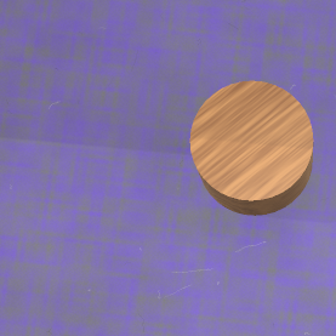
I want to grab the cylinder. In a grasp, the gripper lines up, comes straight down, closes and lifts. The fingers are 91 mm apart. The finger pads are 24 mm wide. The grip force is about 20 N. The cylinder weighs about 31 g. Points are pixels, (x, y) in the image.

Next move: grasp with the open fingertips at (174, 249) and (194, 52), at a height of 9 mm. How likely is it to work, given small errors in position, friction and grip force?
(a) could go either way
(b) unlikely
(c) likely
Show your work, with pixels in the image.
Way in: clear.
The fingers overlap it by 14 mm from their tips.
They meet a corner or a slope.
That's too steep for friction to hold.
Answer: b
